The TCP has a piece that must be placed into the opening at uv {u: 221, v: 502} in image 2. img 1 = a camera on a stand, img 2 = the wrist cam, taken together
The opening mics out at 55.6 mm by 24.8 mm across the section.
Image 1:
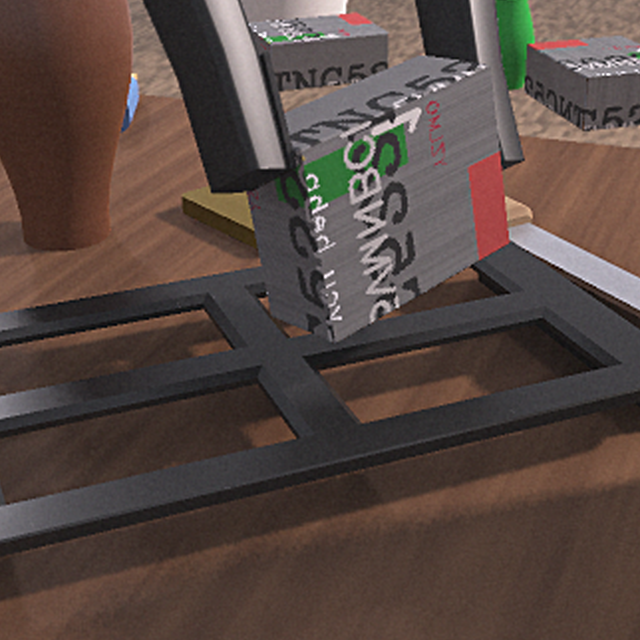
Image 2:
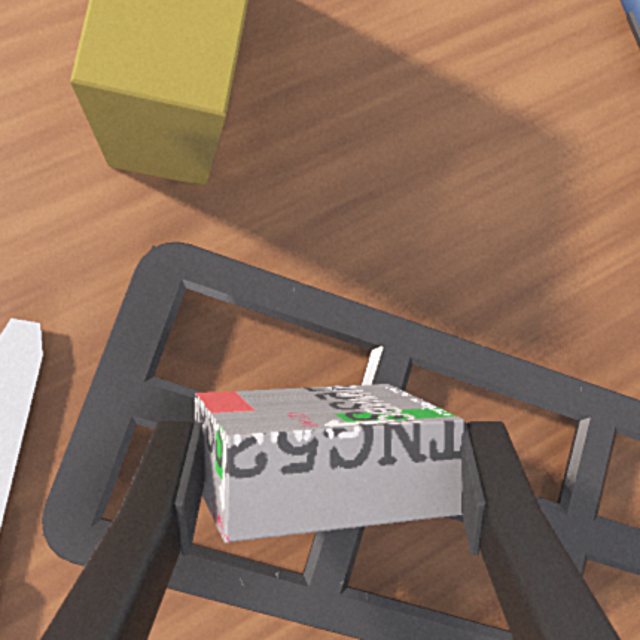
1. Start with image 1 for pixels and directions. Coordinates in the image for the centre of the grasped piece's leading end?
(393,280)
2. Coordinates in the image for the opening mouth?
(382,288)
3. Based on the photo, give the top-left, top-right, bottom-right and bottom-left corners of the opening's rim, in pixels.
(254,287), (461,249), (513,288), (291,332)
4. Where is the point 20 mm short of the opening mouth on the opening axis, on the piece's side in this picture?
(383,209)
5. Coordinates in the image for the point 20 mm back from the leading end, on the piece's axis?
(380,193)
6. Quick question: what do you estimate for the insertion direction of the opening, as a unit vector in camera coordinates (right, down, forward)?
[0.03, 0.92, 0.40]
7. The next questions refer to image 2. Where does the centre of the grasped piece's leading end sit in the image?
(294,427)
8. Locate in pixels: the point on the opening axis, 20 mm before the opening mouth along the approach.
(227,524)
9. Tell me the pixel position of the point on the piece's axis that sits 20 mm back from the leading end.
(319,449)
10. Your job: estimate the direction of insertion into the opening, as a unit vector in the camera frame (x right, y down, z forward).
[-0.21, 0.13, 0.97]
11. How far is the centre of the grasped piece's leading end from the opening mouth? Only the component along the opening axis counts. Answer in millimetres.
14.8 mm
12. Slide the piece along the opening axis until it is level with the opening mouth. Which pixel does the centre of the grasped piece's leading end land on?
(285,418)
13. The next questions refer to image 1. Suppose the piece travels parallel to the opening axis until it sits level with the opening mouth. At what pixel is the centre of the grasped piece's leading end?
(392,342)
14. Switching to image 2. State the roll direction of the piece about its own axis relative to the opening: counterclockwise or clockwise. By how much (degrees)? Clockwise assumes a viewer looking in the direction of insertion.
19 deg counterclockwise
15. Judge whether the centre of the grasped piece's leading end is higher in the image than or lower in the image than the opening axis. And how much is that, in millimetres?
20.8 mm higher
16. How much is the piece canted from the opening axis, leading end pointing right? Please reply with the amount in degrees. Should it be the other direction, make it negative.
-7
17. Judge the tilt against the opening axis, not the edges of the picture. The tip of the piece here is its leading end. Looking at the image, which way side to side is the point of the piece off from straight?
Left
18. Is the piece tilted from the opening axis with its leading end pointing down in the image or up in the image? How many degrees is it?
5 deg up
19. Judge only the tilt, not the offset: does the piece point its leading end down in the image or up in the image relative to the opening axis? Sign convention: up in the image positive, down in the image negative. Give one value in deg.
5
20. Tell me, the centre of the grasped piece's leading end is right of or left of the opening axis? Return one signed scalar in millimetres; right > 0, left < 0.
17.0
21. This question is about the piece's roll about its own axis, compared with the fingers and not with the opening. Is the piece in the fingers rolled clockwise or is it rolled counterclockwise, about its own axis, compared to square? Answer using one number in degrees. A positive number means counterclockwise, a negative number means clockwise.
-1
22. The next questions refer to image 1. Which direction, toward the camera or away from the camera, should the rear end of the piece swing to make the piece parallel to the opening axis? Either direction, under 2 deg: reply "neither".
neither
